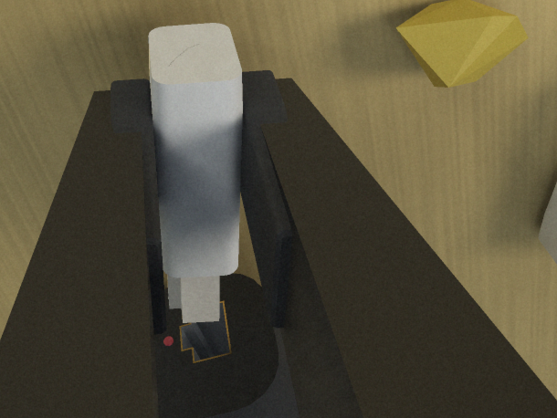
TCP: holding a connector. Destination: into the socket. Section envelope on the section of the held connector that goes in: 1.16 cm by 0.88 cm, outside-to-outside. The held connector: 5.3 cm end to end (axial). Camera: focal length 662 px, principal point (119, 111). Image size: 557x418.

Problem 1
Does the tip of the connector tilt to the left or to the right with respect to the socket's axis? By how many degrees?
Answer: Left, 17 degrees
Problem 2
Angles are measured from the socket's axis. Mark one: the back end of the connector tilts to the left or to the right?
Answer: right
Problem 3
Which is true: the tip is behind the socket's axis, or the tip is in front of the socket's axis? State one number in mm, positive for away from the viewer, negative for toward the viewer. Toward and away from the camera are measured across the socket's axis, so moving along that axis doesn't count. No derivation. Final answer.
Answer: -1.4
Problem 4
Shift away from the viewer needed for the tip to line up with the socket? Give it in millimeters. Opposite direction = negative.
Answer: 1.4
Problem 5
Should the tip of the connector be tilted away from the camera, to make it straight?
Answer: No
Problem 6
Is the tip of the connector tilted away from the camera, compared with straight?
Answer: Yes
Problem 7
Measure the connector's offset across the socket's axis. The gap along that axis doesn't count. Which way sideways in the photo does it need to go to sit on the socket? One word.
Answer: left
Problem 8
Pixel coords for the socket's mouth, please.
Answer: (209, 331)
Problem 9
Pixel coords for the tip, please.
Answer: (197, 297)
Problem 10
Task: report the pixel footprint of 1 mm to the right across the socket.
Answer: 5.1
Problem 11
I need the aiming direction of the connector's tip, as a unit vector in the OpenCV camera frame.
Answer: [0.08, 0.82, 0.56]
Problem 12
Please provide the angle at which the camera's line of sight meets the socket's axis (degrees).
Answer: 41 degrees
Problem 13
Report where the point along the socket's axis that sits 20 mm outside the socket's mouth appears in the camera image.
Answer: (172, 264)
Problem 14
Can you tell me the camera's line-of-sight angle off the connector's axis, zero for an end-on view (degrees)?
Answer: 40 degrees
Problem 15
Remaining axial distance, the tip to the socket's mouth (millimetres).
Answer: 11.1 mm
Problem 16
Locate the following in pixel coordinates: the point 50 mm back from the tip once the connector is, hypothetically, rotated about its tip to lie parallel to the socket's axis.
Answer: (85, 87)
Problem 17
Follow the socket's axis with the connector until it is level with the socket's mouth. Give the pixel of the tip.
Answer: (217, 333)
